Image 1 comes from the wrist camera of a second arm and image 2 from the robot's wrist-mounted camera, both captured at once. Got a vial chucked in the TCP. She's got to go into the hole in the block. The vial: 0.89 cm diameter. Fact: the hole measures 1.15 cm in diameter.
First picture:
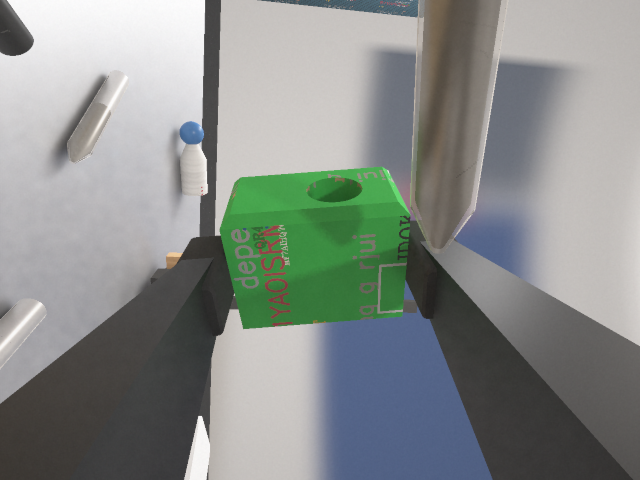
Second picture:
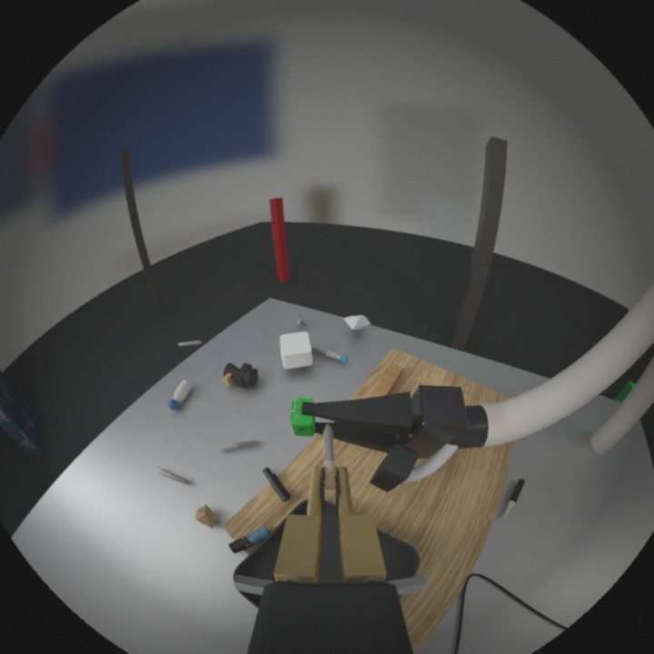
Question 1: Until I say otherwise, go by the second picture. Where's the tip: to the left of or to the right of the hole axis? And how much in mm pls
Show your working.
Tip at (327, 424), hole at (303, 429)
Gap along the axis ≈ 0.2 mm
Pushed straight in, it lands at (327, 424)
Its miss has a component of 24.4 px right
Scale that way ≈ 1.06 px/mm
Offset = 24.4 / 1.06 = 23.0 mm
Answer: 23.0 mm right

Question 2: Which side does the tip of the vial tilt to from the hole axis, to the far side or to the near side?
near side

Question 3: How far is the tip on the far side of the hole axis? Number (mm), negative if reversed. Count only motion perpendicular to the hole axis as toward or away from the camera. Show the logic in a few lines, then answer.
The second picture: tip at (327, 424), hole at (303, 429)
The first picture: tip at (437, 249), hole at (334, 189)
Let g be the gap along the axis, d the offset away from the second picture's camera, and s the offset to the right in the second picture
s ≈ 23.0 mm
In the second picture it looks -5.8 mm out along the axis: 0.93 g + 0.36 d - 0.02 s = -5.8
In the first picture it looks 15.5 mm across the axis (right is positive): -1.0 d = 15.5
Solving: g = 0.3 mm, d = -15.5 mm
Answer: -15.5
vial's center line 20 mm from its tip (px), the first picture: (450, 120)
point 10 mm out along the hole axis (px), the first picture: (332, 141)
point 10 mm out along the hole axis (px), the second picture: (302, 438)
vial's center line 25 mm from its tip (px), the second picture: (329, 450)
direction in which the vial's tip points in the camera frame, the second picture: [-0.04, -0.73, 0.68]
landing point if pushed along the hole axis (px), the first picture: (437, 250)

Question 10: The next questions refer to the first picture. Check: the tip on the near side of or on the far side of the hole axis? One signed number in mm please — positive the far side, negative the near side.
-20.9
